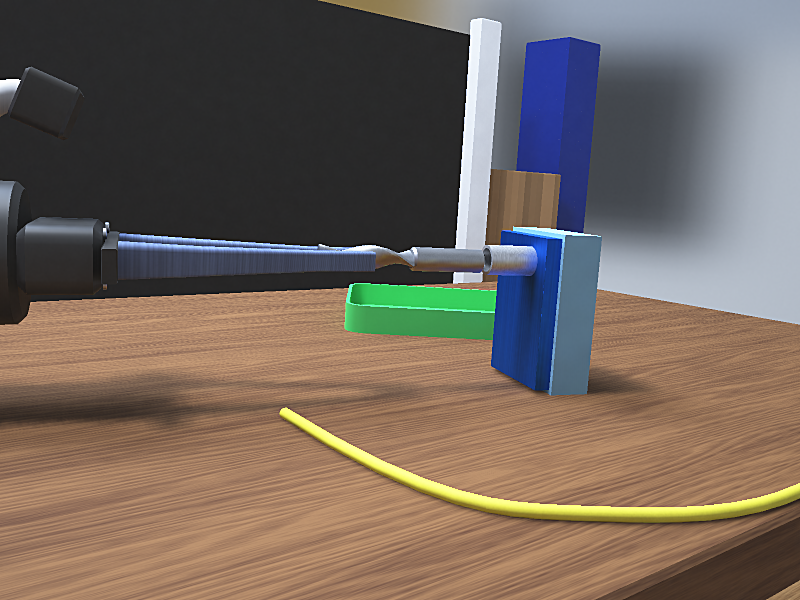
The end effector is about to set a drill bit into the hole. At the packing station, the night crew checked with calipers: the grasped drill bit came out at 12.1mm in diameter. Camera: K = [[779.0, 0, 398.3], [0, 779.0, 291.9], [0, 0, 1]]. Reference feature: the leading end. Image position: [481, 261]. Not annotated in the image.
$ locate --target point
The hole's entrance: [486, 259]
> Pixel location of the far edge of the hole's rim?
[481, 259]

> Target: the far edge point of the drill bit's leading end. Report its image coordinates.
[477, 261]

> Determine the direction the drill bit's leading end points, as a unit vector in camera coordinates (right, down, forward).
[0.93, 0.02, 0.36]

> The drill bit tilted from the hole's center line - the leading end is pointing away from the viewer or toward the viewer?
Away

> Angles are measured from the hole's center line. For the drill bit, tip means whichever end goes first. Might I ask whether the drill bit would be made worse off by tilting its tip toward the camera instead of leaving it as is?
No

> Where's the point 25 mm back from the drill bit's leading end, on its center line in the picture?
[437, 259]

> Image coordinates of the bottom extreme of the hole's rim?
[485, 271]

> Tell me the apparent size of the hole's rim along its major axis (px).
24 px

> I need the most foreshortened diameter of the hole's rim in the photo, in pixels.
10 px

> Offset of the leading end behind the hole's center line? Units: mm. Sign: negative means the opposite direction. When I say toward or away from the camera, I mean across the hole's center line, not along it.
1.2

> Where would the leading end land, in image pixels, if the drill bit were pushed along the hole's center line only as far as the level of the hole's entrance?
[485, 261]

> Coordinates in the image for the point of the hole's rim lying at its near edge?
[491, 260]

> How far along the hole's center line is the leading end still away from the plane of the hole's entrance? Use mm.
2.2 mm
